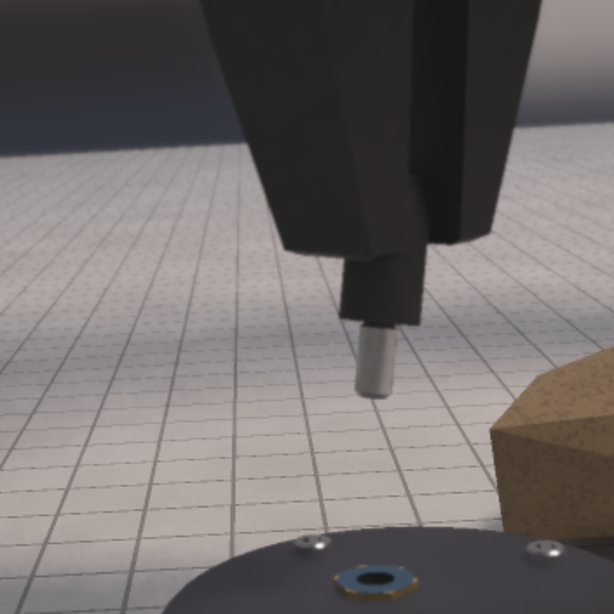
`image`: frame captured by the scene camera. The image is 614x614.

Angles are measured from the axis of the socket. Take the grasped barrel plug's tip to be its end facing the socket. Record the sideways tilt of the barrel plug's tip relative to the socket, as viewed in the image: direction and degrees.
Left, 7°

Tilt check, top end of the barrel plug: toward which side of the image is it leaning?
Right

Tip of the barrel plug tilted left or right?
Left

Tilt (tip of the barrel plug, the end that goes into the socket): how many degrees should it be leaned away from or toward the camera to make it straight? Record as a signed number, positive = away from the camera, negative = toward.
8°

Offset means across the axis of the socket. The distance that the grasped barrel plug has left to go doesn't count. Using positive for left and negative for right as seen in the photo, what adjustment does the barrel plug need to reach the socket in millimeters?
+0.7 mm

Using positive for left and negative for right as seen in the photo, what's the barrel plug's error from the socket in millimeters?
-0.7 mm

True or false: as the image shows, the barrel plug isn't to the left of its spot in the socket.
True
